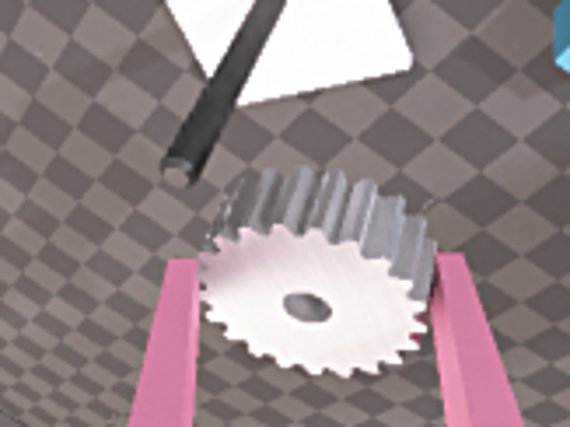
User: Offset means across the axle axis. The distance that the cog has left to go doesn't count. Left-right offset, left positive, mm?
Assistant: -28.9 mm
